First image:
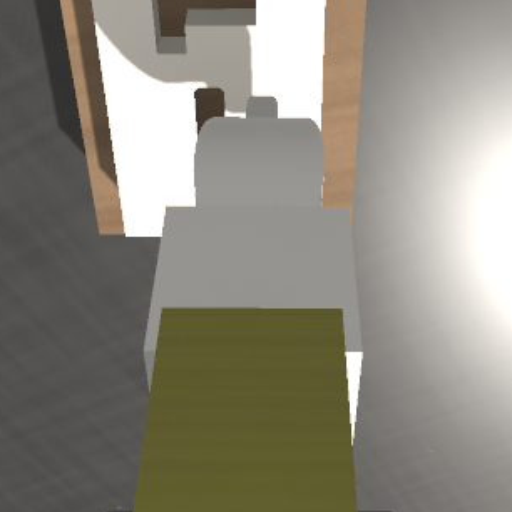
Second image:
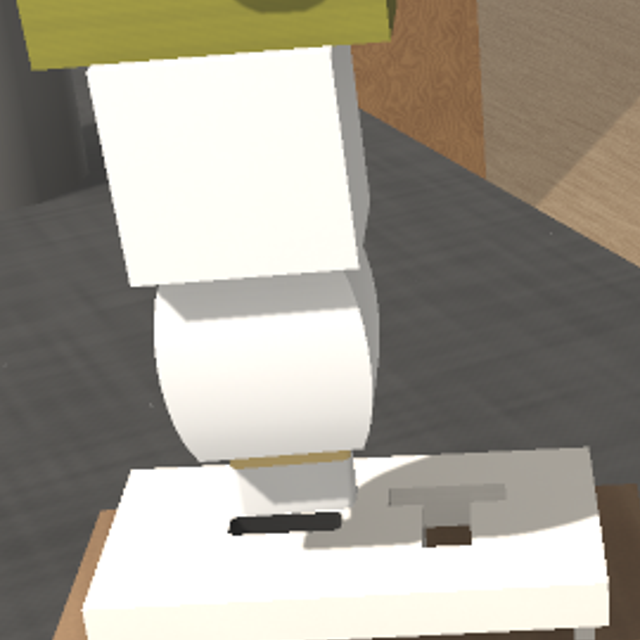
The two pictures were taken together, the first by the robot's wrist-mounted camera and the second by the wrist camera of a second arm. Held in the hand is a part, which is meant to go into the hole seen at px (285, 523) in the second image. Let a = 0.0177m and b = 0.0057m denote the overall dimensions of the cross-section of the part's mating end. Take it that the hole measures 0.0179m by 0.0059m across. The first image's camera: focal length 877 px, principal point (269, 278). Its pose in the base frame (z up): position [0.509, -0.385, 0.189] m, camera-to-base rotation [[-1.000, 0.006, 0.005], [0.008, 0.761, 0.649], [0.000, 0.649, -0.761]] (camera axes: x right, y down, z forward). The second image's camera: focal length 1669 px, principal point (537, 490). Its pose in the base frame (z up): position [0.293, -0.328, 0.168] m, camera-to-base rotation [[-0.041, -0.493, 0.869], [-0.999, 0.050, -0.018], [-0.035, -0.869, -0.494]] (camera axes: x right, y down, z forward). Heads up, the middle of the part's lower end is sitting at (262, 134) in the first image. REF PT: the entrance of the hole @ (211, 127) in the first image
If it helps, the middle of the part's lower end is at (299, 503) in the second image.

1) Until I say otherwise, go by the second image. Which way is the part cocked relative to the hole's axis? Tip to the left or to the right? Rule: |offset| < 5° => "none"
none
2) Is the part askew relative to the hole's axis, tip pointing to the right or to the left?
right
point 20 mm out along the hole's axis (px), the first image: (205, 183)
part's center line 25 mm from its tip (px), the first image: (260, 215)
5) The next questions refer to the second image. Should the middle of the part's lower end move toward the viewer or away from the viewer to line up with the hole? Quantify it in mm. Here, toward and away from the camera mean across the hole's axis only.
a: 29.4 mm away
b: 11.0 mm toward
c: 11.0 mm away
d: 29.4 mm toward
c
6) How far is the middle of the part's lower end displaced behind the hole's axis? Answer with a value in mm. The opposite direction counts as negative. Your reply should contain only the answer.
-11.0
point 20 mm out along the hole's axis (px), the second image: (271, 410)
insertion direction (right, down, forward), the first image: [0.00, -0.65, 0.76]
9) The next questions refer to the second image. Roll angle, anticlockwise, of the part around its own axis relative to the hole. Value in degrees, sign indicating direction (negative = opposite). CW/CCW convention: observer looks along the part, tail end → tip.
0
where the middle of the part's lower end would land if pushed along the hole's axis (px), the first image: (262, 109)
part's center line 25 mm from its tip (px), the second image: (274, 352)
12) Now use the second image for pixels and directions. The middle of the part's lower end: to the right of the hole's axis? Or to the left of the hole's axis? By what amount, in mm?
2.5 mm right
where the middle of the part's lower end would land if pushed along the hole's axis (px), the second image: (305, 556)
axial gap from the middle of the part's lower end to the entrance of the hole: 9.4 mm
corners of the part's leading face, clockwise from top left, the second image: (246, 499), (356, 490), (353, 508), (241, 517)
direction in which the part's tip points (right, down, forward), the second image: [0.07, 0.87, 0.49]
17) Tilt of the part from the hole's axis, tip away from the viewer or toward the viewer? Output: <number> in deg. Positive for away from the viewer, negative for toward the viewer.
-1
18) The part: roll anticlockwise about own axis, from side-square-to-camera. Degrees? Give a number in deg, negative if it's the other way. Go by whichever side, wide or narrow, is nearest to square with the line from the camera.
-10
